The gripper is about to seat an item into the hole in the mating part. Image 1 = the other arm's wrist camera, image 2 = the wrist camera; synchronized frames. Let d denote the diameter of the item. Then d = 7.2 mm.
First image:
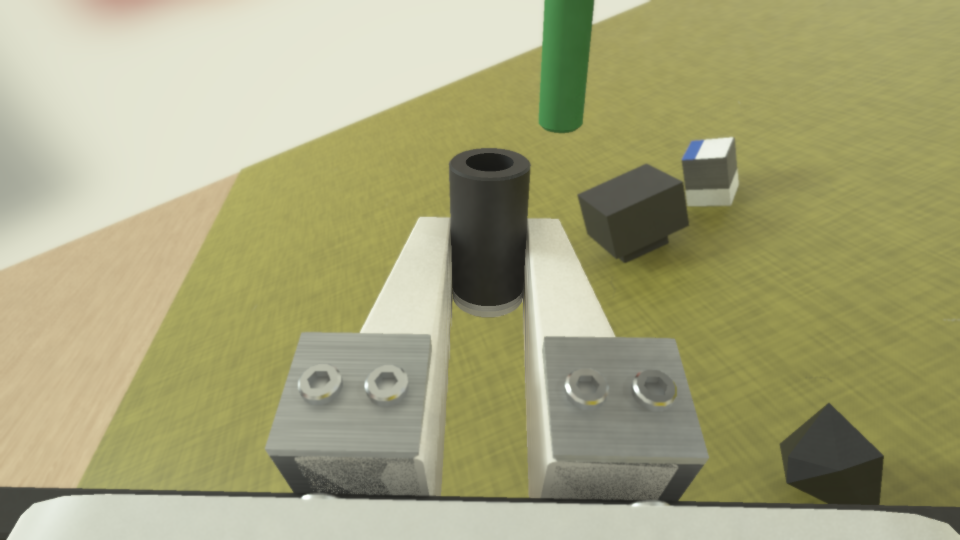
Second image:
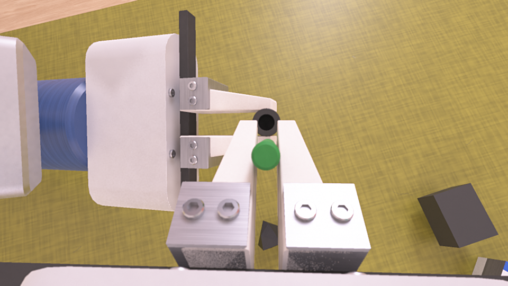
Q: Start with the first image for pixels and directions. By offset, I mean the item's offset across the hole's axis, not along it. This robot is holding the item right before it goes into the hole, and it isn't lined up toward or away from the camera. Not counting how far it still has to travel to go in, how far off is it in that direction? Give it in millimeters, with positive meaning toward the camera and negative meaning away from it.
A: -1 mm

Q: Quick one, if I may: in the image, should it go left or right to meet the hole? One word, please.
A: left

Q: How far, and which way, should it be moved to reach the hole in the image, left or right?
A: 11 mm left

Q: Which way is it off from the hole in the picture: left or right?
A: Right
